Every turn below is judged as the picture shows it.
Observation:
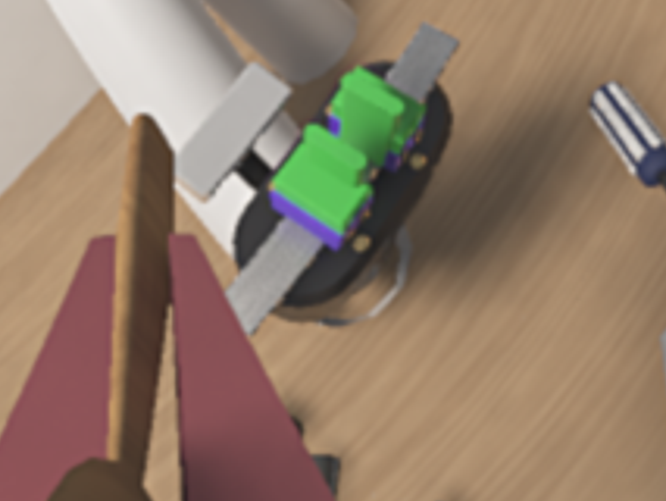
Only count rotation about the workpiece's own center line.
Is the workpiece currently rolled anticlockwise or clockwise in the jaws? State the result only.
Anticlockwise
